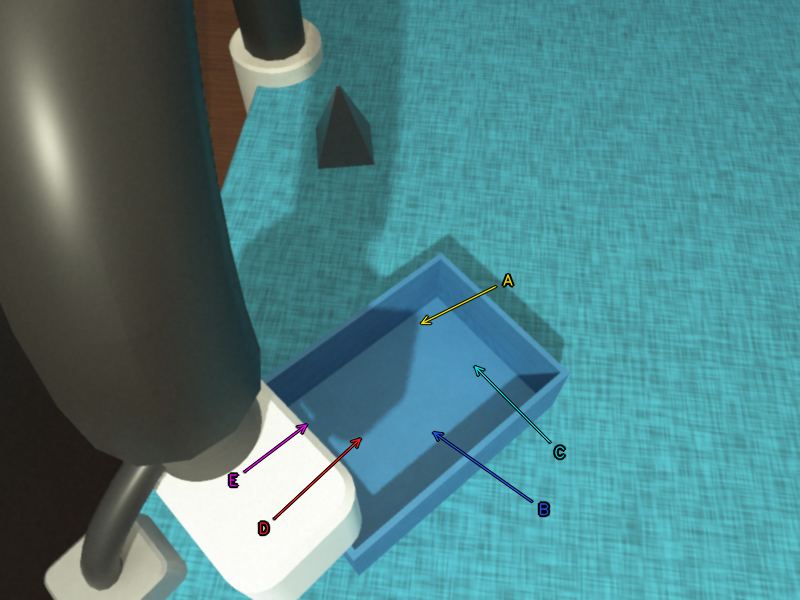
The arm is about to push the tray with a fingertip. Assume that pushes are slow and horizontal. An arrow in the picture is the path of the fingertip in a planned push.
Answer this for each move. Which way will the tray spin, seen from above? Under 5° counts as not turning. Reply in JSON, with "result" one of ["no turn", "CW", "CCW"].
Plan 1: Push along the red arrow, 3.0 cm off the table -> {"result": "no turn"}
